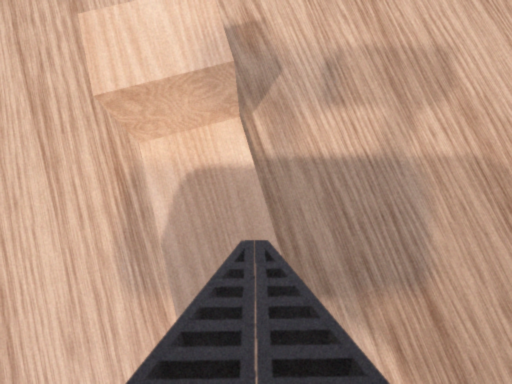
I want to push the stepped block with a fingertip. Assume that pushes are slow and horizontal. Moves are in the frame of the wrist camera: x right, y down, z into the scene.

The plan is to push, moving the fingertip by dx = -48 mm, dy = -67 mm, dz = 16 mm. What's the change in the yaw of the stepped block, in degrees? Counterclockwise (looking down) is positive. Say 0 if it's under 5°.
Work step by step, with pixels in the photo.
The push goes from (254, 246) to (128, 61).
In the photo, it goes mostly up.
The center of mass is at (197, 161). Projected to the push's height, it's at (180, 131).
The push's line passes through the center of mass.
Pushing up, through the center of mass, slides it with almost no turn.
Answer: 0
